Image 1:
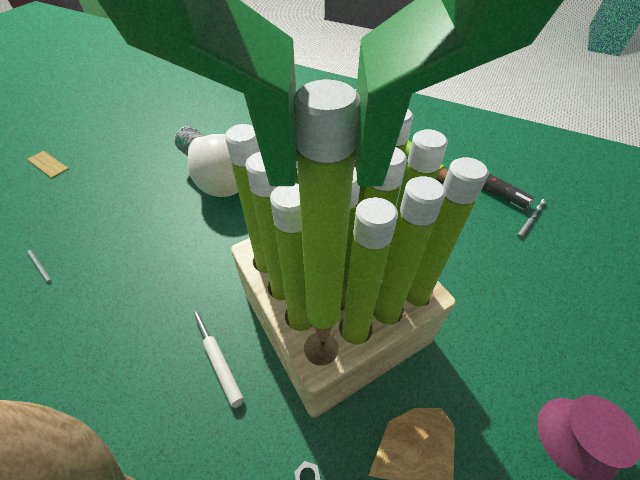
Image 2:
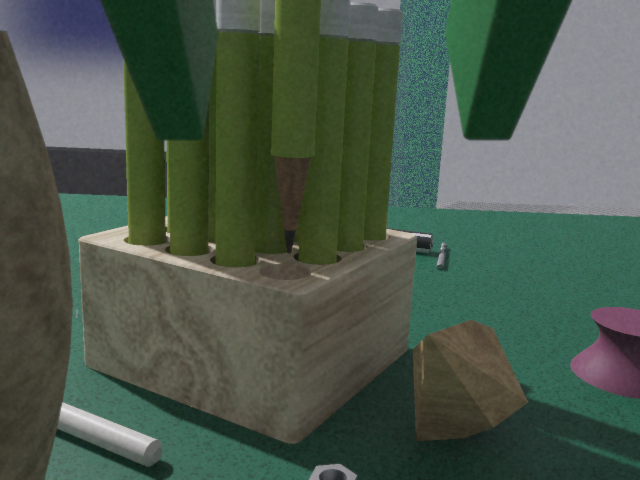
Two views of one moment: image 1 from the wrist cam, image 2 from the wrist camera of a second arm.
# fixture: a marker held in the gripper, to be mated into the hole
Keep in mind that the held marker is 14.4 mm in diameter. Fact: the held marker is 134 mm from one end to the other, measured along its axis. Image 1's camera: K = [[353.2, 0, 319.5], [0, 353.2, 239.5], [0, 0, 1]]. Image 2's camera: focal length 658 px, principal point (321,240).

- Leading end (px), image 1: (322,344)
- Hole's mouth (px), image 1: (321,348)
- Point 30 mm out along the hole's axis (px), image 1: (321,322)
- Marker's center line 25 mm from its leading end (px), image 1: (323,322)
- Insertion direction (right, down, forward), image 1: [0.00, 0.63, 0.78]
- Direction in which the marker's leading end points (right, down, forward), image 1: [0.00, 0.63, 0.78]
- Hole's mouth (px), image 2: (285,271)
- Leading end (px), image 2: (289,252)
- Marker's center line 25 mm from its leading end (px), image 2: (291,181)
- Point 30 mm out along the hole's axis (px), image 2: (288,187)
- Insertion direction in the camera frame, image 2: [-0.05, 0.96, 0.26]
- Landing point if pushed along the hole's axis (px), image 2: (288,272)
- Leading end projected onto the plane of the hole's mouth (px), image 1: (322,349)
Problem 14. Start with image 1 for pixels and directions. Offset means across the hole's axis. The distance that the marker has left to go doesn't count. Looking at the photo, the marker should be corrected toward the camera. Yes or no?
No
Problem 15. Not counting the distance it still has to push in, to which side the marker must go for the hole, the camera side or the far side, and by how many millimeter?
To the far side, 1 mm.
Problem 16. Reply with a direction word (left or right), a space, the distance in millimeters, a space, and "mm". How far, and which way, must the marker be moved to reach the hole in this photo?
left 1 mm
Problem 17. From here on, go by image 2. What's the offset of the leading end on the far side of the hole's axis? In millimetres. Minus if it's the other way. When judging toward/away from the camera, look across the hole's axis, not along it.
0
